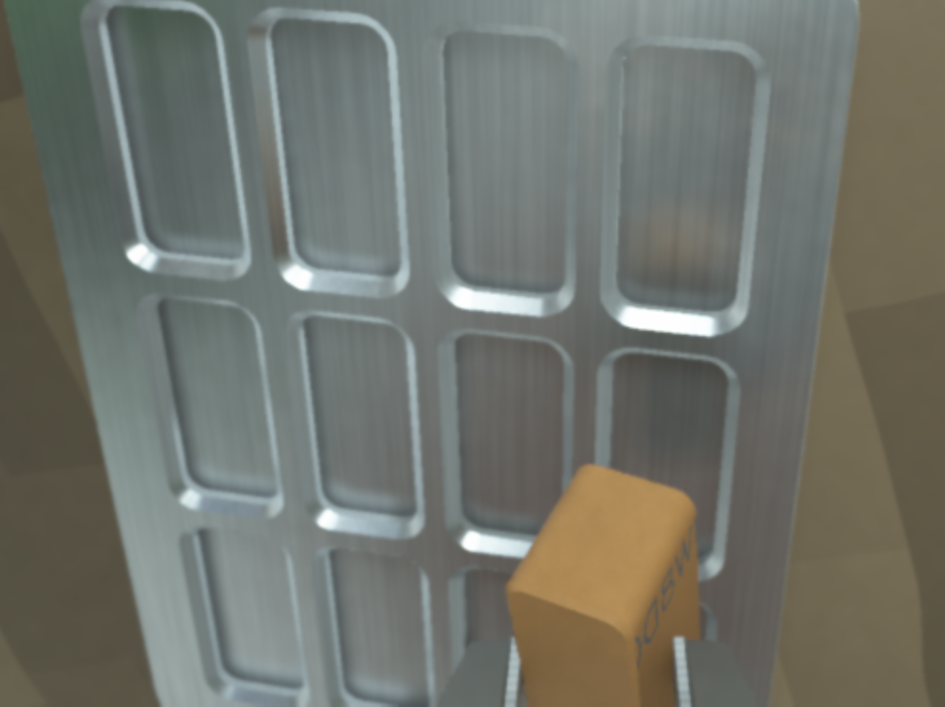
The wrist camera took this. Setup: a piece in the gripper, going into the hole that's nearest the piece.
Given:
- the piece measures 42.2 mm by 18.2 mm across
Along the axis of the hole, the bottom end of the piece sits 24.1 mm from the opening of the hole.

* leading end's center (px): (643, 569)
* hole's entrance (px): (662, 470)
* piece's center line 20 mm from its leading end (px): (585, 681)
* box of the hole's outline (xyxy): [603, 355, 729, 575]
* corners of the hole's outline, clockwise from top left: (610, 355), (729, 369), (710, 575), (603, 560)
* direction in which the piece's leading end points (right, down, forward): [0.42, -0.56, 0.71]
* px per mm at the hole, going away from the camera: 4.7
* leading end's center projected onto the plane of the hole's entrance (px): (663, 469)
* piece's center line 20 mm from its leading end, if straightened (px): (622, 674)

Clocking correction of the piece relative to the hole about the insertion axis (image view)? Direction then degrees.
CW 2.3 deg

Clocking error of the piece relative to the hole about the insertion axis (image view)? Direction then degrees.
CCW 2.3 deg

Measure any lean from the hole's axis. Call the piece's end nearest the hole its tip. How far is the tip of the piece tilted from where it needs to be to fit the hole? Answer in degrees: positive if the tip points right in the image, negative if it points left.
+13.6°

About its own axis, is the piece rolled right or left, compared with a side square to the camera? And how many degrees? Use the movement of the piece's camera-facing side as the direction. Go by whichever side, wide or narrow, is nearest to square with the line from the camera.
left, 19.0°

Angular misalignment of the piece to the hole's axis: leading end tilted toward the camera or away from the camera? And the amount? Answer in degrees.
toward, 12.7°

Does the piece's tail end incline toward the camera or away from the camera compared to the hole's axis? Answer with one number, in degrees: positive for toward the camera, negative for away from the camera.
-12.7
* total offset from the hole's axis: 0 mm
